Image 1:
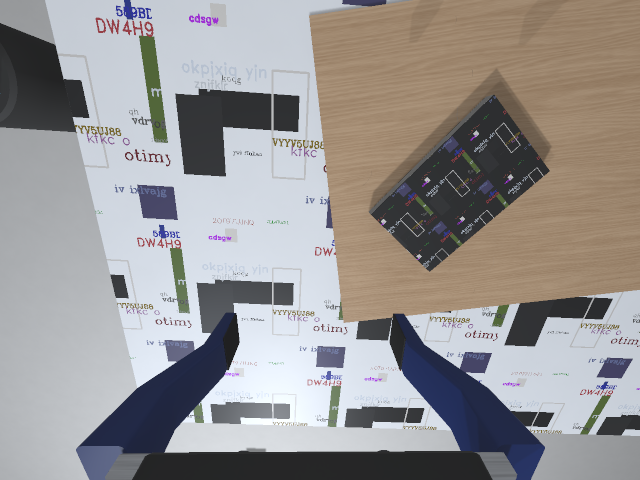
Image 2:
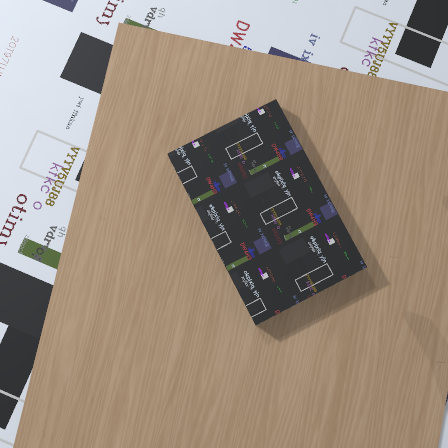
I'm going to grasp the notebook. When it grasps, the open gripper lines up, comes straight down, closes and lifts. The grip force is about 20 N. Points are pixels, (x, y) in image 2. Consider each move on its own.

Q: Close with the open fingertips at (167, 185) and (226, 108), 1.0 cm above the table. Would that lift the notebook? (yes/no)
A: no

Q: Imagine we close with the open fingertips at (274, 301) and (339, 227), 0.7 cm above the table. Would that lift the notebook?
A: No
